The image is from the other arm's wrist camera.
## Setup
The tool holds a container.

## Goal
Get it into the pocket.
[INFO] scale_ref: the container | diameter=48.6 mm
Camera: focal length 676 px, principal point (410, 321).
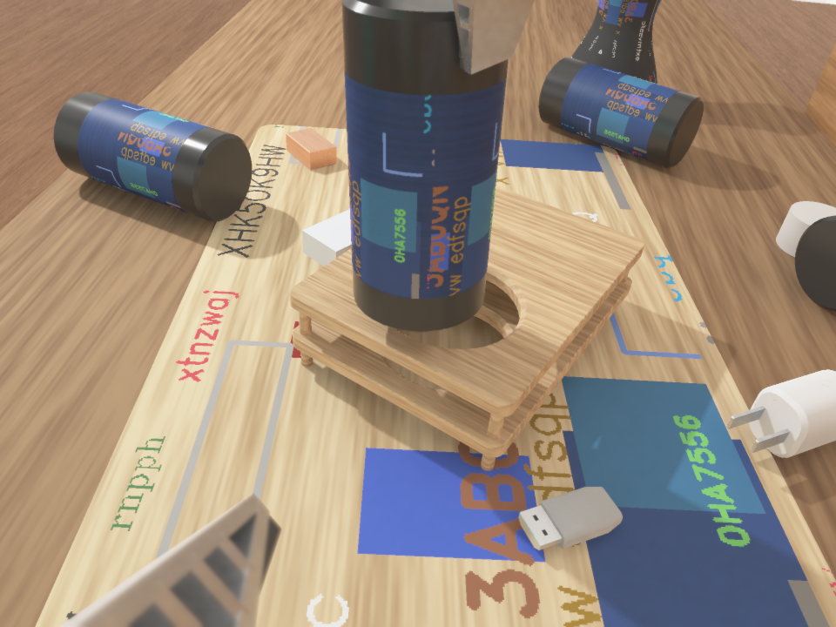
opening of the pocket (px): (451, 298)
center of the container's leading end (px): (418, 295)
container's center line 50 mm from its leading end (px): (422, 170)
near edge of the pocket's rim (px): (448, 344)
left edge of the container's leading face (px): (359, 291)
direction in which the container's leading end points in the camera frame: [-0.02, 0.80, 0.60]
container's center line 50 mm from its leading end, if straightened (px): (429, 173)
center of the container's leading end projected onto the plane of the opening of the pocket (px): (416, 321)
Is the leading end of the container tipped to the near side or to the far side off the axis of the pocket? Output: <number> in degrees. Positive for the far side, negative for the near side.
-2
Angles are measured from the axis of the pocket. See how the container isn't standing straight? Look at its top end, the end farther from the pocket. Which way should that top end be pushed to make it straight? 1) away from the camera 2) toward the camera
2
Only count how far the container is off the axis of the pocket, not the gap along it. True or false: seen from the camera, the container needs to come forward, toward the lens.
False
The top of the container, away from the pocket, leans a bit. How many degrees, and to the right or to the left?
3° to the left
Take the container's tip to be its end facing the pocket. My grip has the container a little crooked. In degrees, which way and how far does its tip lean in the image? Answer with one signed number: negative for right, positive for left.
-3°
